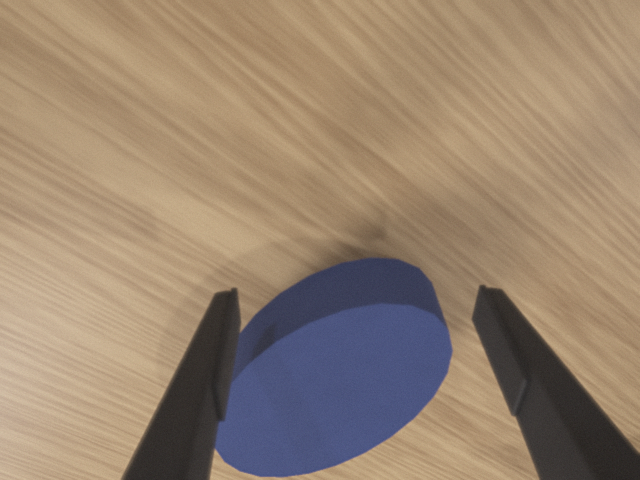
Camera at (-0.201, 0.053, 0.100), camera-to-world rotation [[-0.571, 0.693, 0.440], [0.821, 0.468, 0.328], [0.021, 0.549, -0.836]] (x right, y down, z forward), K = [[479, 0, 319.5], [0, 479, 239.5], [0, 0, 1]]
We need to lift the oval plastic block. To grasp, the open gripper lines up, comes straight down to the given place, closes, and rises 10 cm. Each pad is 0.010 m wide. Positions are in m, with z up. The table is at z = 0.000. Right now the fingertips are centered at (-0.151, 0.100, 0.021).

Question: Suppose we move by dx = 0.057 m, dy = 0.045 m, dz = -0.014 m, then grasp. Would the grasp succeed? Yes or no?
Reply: No

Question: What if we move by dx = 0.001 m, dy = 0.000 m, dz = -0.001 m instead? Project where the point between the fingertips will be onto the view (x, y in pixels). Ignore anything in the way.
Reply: (355, 302)

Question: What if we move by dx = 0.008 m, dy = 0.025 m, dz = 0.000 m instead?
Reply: (421, 367)
